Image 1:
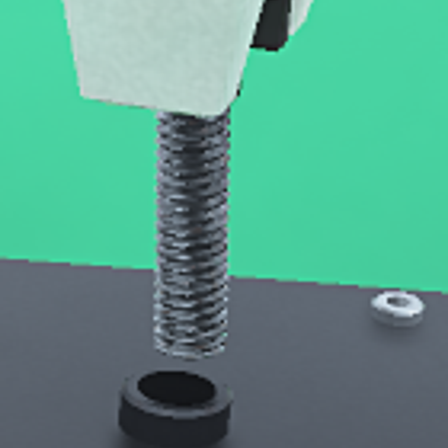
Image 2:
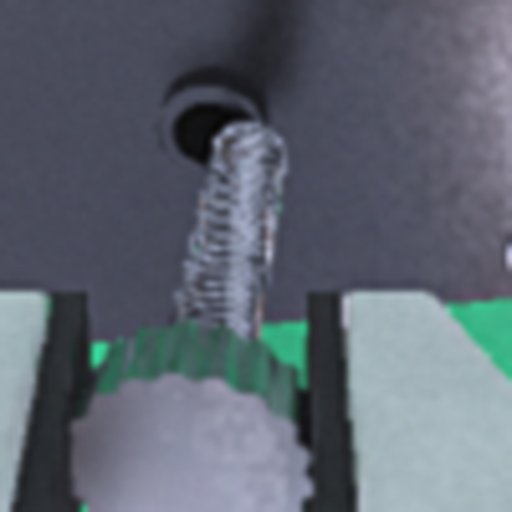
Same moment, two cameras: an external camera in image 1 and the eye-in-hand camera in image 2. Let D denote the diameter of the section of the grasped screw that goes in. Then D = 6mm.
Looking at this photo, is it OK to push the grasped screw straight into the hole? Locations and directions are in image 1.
No. Tilt the grasped screw's rear end 5 degrees right, pivoting on its tip. Shift the grasped screw 0.8 mm left and 3.4 mm towards the camera. Then push it straight in.
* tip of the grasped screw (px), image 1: (190, 345)
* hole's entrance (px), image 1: (176, 388)
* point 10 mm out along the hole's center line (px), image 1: (188, 277)
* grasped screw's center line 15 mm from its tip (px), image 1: (192, 175)
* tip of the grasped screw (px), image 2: (249, 153)
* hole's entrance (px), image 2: (210, 134)
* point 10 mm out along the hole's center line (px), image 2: (193, 209)
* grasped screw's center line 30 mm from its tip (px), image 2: (201, 401)
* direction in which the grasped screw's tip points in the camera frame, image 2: [0.09, -0.47, 0.88]
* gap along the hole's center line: 2.3 mm
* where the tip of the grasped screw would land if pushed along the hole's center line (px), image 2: (252, 137)
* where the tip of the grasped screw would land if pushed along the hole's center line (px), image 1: (188, 370)
